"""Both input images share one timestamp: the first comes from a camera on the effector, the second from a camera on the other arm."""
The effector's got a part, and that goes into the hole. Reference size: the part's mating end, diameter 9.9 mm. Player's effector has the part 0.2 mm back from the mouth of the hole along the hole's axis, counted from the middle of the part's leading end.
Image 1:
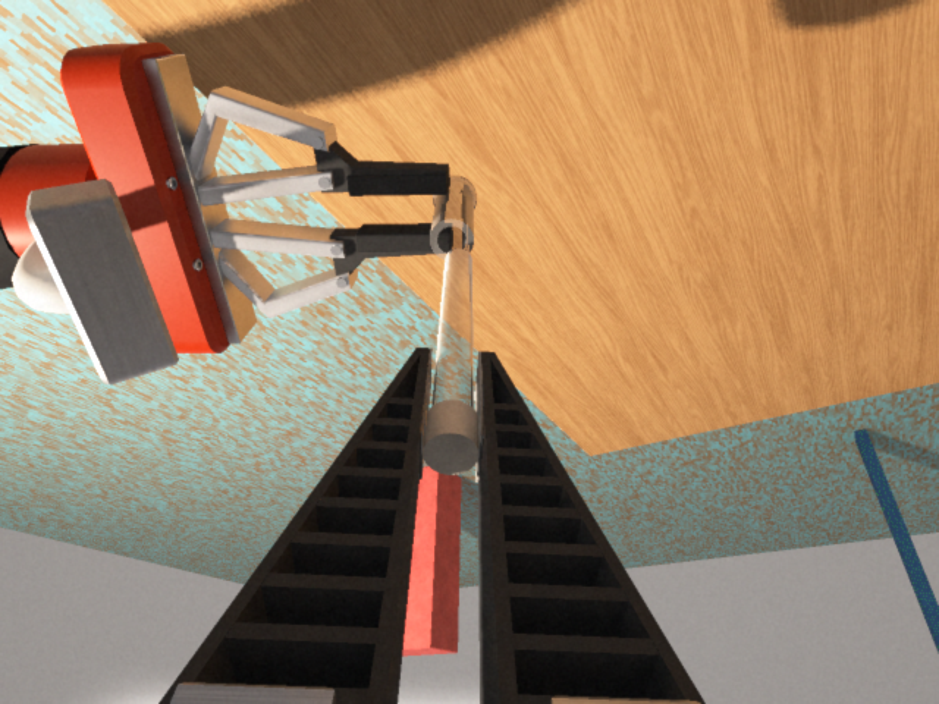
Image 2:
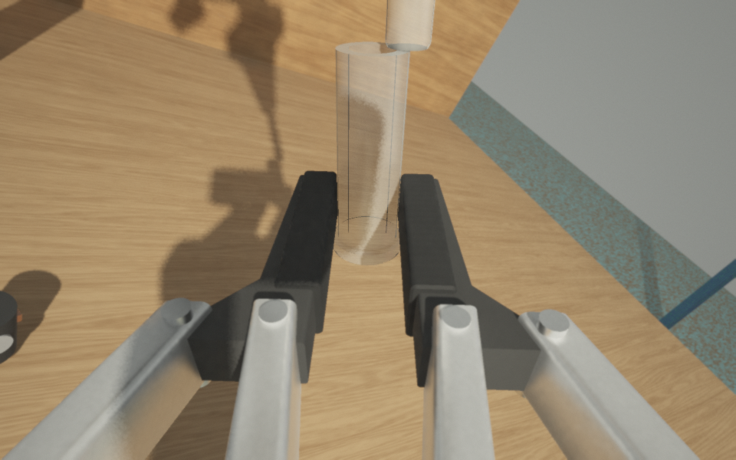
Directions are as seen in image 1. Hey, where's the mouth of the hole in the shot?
(451, 240)
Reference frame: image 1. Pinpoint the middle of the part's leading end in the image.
(458, 260)
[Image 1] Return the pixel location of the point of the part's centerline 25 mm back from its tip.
(457, 290)
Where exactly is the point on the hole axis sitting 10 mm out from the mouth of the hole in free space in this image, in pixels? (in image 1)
(451, 251)
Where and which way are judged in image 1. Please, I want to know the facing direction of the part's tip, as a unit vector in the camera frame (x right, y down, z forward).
[0.00, -0.53, 0.85]
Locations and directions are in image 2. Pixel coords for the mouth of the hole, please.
(372, 48)
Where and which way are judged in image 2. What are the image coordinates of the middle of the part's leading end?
(407, 47)
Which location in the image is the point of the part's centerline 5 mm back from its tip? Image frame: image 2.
(409, 21)
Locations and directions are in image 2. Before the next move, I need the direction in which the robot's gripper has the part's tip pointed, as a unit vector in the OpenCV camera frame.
[-0.02, 0.84, 0.54]
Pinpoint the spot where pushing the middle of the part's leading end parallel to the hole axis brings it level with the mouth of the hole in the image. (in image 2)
(407, 47)
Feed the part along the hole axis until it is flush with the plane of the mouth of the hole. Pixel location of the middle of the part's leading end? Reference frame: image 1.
(458, 259)
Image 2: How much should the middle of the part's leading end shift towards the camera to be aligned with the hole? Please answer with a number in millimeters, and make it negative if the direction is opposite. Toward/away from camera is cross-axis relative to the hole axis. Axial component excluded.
2
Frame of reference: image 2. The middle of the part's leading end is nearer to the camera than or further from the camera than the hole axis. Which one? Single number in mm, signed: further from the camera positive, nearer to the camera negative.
2
